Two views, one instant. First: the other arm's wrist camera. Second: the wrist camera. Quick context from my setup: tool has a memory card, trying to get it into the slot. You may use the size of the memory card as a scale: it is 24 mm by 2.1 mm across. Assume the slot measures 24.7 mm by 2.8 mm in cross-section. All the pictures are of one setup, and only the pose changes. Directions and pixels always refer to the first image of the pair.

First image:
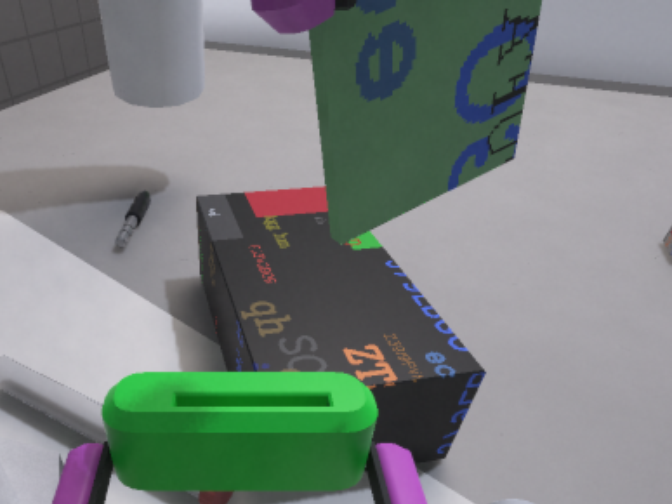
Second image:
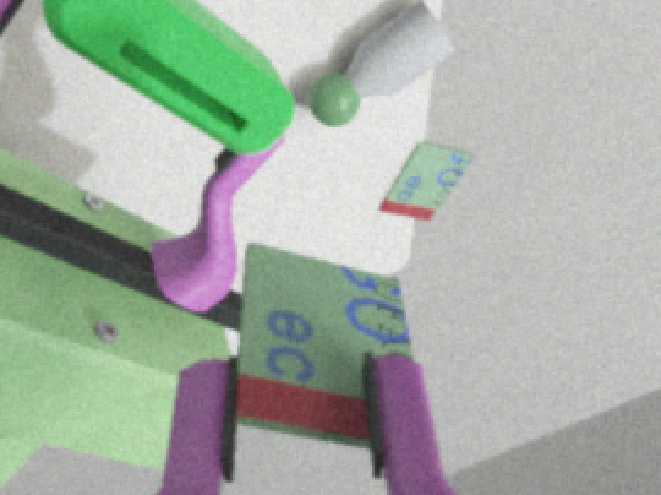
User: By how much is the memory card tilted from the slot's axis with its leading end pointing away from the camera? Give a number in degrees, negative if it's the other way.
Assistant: +11
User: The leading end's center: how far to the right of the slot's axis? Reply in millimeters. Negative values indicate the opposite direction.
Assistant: +19.4
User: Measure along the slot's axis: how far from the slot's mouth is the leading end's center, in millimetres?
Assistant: 31.2 mm

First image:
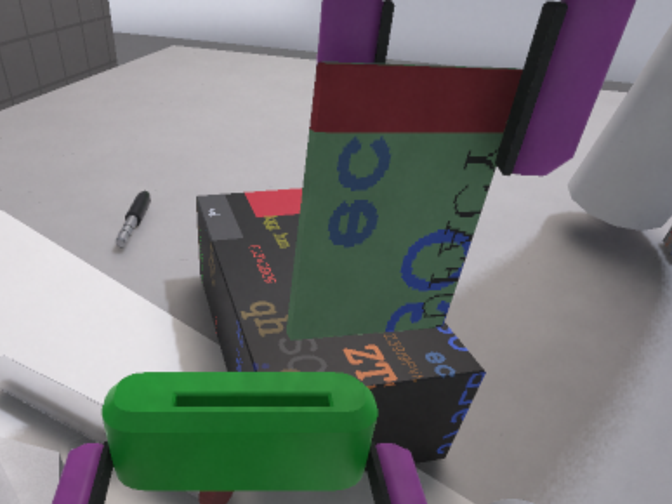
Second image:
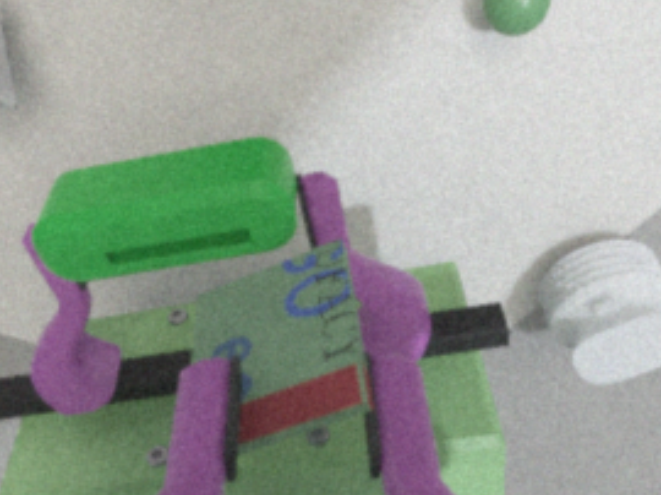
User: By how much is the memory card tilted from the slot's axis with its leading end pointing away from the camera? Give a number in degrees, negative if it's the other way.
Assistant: -3
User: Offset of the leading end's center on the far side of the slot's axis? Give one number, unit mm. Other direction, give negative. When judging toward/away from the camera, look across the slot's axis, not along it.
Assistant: +4.2
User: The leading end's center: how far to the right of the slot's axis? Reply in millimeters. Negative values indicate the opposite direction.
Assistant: +16.1
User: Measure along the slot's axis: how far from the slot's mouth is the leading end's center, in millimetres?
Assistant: 11.7 mm

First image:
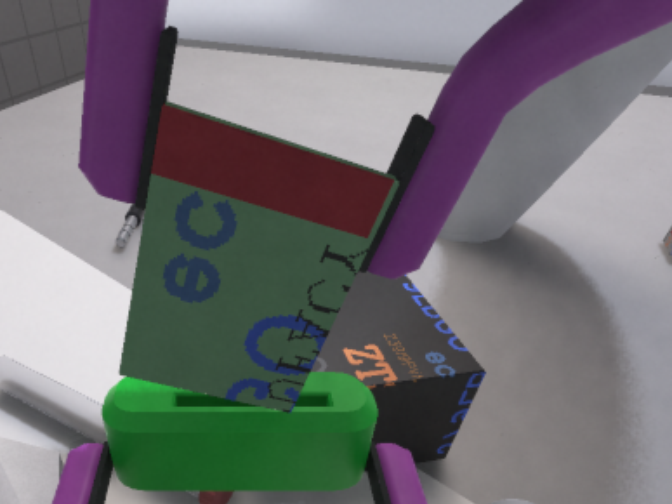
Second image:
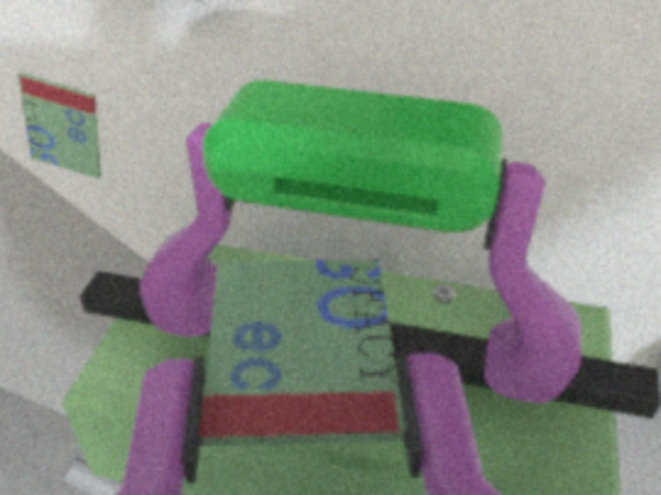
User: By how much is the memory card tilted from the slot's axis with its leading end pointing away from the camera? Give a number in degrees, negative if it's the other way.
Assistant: 0
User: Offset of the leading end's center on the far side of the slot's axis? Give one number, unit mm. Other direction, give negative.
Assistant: -7.8
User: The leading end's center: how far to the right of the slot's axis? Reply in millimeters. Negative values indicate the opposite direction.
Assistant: -6.6
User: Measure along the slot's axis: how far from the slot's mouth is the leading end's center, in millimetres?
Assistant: 8.0 mm
